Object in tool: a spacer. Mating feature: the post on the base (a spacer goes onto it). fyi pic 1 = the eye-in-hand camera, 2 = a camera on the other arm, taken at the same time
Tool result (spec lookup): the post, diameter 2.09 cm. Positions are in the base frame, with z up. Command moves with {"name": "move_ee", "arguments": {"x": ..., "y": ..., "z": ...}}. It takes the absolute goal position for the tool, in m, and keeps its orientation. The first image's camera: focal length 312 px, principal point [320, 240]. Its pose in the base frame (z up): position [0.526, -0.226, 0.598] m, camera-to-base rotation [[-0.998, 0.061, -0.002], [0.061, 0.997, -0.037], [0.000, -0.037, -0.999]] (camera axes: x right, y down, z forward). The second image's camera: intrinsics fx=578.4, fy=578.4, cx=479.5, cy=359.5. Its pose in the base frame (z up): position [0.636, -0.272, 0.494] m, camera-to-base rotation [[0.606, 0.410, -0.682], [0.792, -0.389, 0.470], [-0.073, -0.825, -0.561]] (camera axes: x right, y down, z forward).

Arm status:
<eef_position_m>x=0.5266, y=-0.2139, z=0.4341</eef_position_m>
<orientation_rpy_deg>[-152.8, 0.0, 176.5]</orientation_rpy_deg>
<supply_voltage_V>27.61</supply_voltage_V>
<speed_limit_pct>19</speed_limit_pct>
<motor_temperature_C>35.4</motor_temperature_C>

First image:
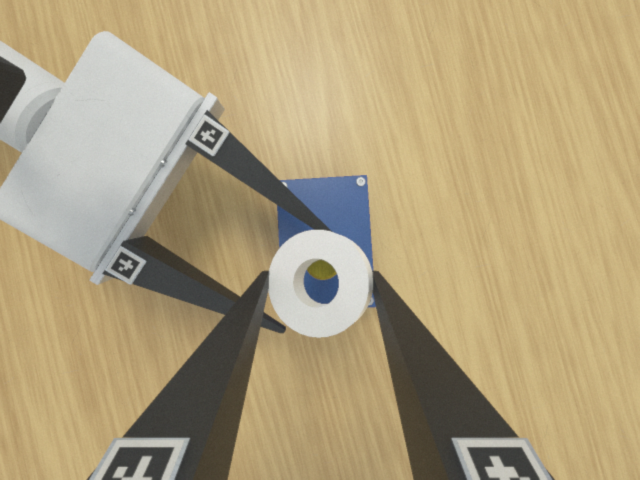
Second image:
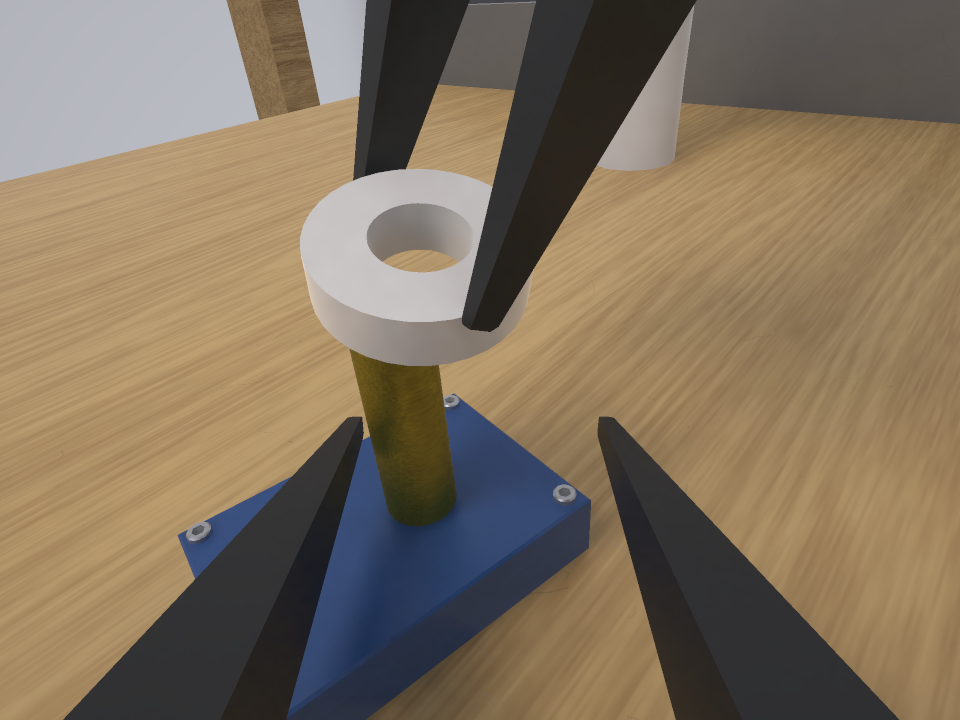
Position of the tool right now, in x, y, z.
x=0.5266, y=-0.2139, z=0.4341
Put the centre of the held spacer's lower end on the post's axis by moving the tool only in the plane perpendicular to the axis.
{"name": "move_ee", "arguments": {"x": 0.5266, "y": -0.2242, "z": 0.4341}}
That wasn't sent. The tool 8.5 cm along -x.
{"name": "move_ee", "arguments": {"x": 0.4416, "y": -0.2139, "z": 0.4341}}
